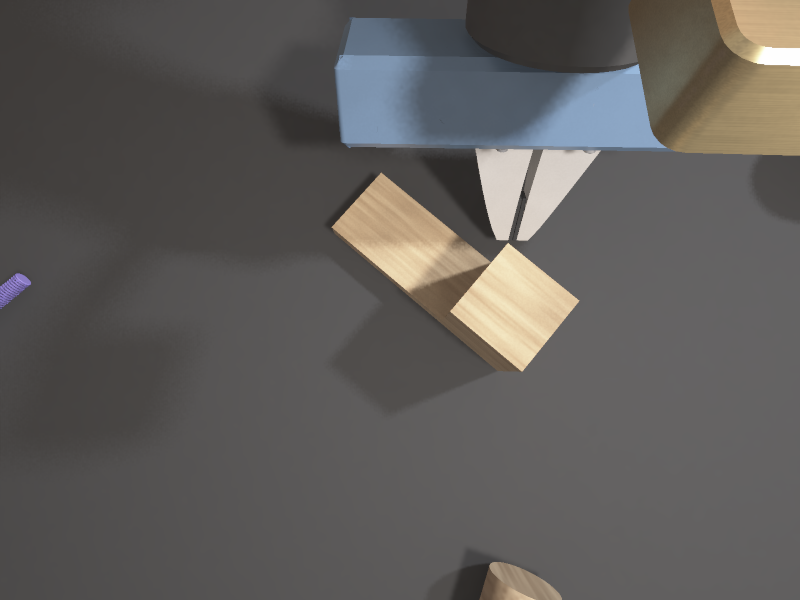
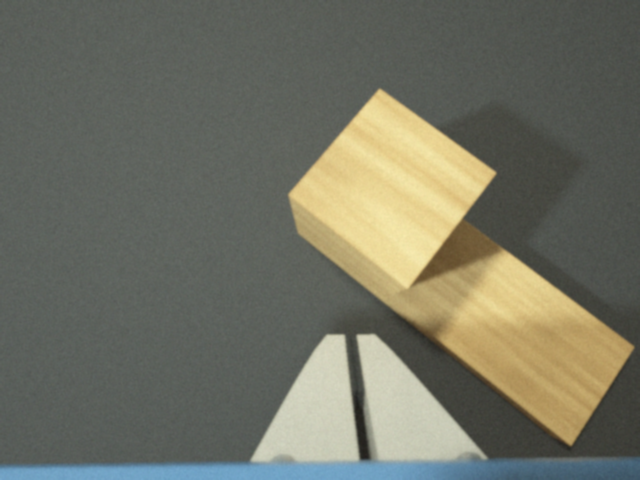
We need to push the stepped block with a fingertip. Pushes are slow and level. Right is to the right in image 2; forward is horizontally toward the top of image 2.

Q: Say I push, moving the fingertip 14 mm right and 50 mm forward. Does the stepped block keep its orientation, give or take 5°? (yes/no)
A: no

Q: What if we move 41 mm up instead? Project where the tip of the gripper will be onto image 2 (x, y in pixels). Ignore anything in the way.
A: (363, 351)

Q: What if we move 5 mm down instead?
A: (348, 341)

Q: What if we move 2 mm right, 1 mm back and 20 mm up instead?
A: (364, 349)

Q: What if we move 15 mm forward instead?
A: (349, 297)

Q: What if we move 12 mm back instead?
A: (350, 379)

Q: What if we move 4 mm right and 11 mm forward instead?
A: (360, 307)
